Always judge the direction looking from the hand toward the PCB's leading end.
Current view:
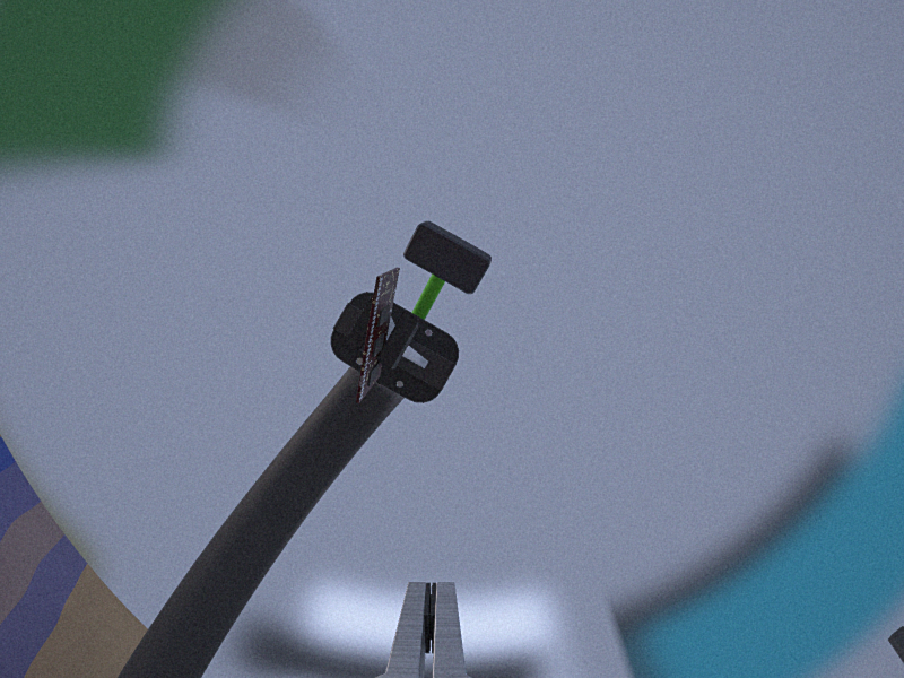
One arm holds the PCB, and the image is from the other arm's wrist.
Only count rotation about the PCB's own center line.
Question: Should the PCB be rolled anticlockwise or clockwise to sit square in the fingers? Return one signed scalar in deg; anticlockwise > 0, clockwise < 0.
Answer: 17

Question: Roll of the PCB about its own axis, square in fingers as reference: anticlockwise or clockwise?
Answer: Clockwise
